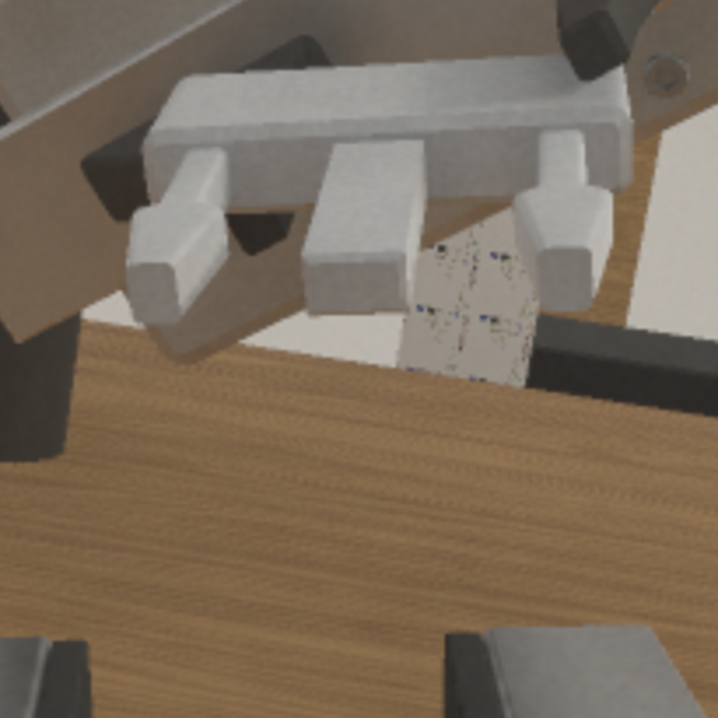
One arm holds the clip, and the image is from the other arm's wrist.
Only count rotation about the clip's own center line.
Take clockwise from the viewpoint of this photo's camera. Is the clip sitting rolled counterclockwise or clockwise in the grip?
Clockwise
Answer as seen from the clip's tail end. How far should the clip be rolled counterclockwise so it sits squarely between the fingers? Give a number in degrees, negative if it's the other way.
-25
